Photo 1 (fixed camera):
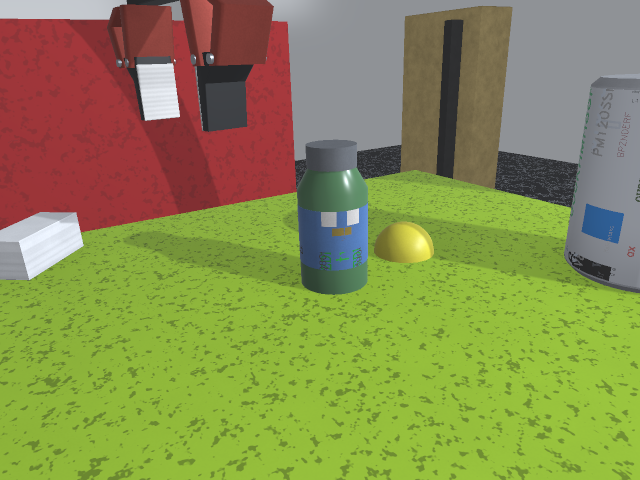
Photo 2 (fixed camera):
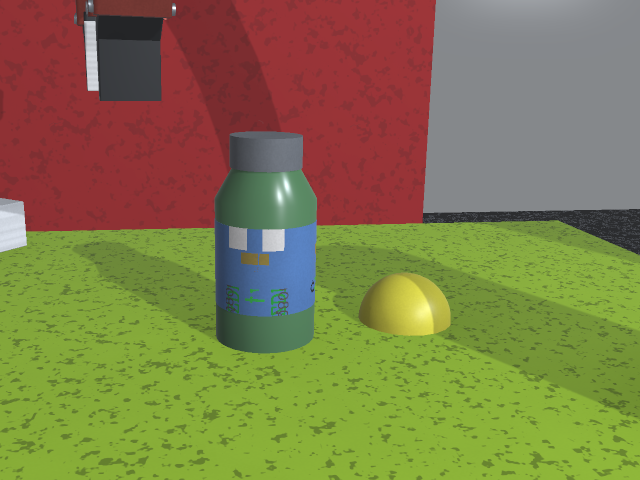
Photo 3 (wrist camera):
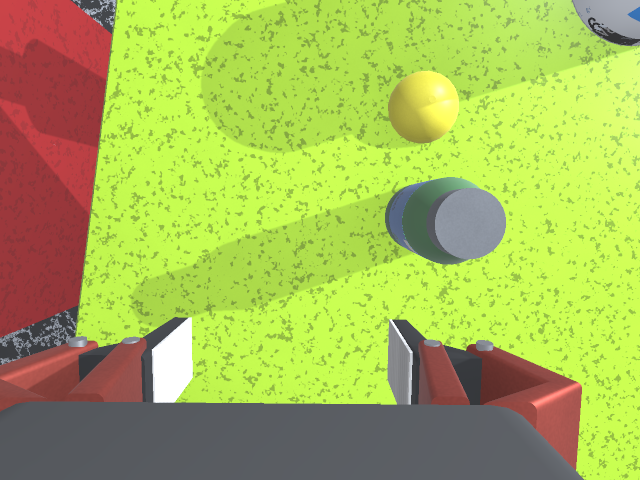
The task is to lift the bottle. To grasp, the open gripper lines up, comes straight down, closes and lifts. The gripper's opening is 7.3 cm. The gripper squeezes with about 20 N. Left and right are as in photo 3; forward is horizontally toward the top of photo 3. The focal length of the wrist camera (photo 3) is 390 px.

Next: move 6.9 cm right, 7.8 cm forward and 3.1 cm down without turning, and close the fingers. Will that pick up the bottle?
No.
